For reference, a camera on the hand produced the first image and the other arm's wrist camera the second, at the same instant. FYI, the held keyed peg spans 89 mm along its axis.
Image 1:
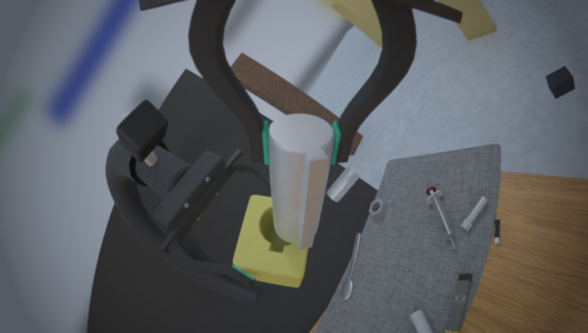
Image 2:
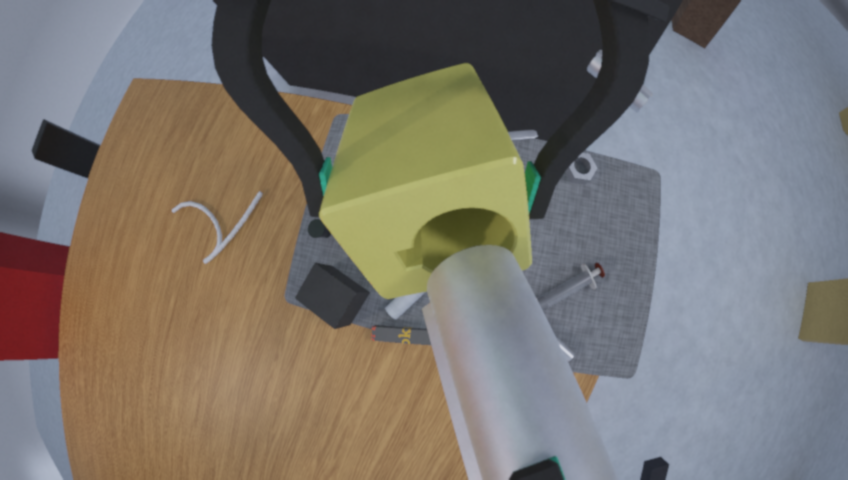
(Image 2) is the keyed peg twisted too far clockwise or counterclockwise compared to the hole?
counterclockwise
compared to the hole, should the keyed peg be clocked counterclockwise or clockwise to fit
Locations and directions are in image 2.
clockwise
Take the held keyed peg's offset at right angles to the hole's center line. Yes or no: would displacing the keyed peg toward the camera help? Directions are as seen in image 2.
Yes
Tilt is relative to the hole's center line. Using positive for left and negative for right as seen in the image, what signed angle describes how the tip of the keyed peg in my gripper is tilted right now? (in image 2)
11°
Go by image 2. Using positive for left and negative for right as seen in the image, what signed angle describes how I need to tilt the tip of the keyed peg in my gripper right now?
-11°
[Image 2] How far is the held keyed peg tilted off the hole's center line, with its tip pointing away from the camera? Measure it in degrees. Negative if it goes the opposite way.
2
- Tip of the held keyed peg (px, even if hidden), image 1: (295, 224)
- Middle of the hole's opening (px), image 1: (281, 224)
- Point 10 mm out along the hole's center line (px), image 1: (281, 219)
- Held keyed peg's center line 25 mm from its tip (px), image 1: (297, 206)
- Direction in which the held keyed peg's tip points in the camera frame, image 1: [-0.02, 0.73, 0.68]
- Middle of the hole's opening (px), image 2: (465, 247)
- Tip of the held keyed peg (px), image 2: (471, 276)
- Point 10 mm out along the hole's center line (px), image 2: (468, 270)
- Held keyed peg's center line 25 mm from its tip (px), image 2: (494, 334)
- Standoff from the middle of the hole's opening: 4.7 mm
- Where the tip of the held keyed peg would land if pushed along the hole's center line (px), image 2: (470, 266)
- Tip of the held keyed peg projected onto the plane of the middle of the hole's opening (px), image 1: (295, 226)
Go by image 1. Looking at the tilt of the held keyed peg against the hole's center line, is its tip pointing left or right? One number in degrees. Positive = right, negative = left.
-1
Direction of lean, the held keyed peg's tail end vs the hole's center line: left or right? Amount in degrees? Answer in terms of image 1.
1 deg right
